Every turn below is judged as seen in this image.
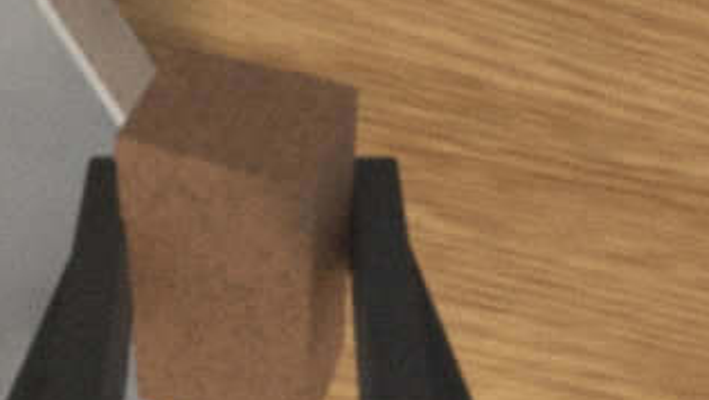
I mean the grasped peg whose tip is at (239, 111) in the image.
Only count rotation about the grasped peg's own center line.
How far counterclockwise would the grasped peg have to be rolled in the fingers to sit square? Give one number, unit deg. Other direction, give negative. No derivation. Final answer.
+19.9
